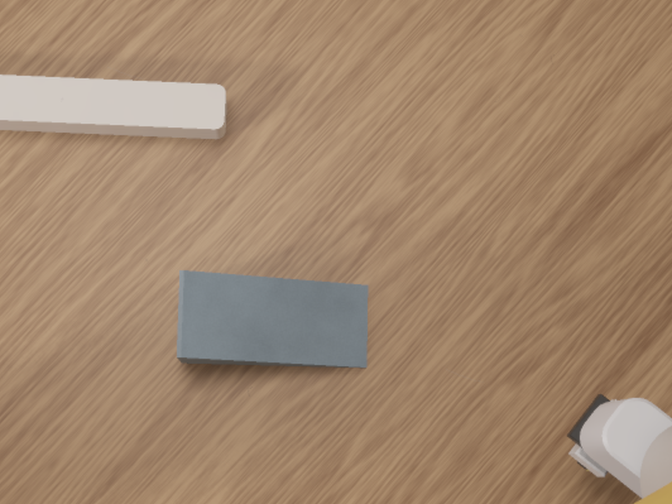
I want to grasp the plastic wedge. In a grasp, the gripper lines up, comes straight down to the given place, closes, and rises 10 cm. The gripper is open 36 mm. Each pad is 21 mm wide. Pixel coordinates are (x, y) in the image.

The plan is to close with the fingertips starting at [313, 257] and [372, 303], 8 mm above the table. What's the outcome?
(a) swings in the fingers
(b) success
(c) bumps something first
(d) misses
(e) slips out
e
